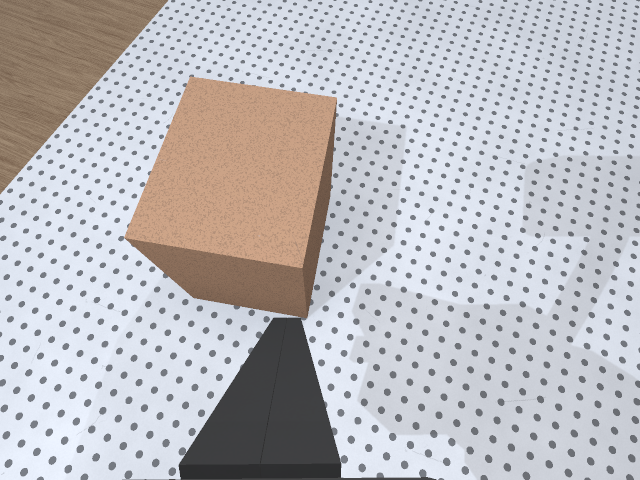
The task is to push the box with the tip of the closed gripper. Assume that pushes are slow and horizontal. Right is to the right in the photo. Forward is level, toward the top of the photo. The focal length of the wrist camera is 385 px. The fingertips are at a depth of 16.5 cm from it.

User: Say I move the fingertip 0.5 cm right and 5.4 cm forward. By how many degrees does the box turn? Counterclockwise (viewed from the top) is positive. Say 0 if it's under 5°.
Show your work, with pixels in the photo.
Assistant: The push goes from (287, 332) to (302, 218).
In the photo, it goes mostly up.
The center of mass is at (255, 211). Projected to the push's height, it's at (247, 186).
The push's line passes right of the center of mass.
Pushing up, right of the center of mass, turns it counterclockwise.
Answer: 21
